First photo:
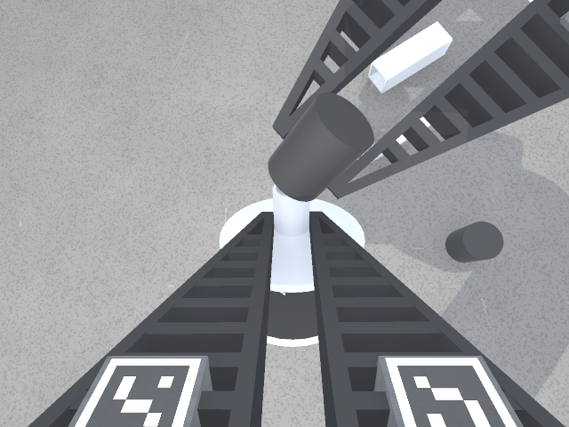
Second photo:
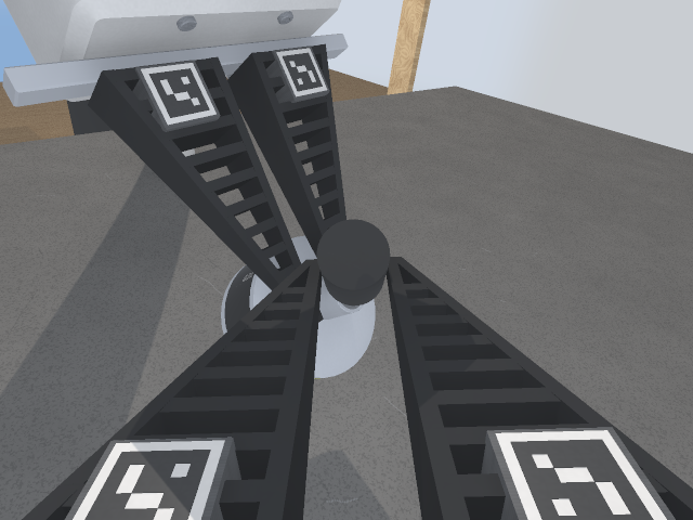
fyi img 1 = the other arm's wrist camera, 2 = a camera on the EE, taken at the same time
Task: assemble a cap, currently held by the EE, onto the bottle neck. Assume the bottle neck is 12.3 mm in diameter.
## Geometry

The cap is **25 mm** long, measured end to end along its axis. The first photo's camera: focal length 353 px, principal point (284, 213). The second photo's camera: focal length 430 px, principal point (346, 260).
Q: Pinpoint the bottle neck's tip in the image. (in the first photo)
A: (291, 188)

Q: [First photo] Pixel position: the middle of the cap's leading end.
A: (294, 176)

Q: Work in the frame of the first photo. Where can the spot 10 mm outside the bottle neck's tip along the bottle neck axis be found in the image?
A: (291, 159)

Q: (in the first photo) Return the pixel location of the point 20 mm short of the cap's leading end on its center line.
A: (334, 132)

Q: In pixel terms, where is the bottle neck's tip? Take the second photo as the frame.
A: (350, 293)

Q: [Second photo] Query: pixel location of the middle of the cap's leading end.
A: (354, 276)

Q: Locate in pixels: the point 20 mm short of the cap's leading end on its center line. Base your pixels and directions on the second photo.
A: (353, 258)

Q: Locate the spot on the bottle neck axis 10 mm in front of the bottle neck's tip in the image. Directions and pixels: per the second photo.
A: (370, 287)

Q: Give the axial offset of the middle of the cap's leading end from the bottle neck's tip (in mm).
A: 7 mm

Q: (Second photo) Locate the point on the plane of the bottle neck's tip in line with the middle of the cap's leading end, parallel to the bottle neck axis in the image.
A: (340, 281)

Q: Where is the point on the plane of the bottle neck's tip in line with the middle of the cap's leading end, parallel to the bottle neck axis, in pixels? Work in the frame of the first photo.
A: (294, 196)

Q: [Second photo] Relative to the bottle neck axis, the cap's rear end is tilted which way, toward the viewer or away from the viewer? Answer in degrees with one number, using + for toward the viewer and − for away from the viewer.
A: 35.7

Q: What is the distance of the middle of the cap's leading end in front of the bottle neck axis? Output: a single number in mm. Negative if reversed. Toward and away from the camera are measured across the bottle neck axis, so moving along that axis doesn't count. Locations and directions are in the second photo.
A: 2

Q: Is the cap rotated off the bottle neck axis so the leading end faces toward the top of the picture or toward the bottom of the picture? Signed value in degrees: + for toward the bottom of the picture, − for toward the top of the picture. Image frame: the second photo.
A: 11.6

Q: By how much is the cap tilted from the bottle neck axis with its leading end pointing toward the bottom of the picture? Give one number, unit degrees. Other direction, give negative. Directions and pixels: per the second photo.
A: 11.6

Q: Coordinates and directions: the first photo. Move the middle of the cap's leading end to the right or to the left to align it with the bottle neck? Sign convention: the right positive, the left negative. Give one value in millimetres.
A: -1

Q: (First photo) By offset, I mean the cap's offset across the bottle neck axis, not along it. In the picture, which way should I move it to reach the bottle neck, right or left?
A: left
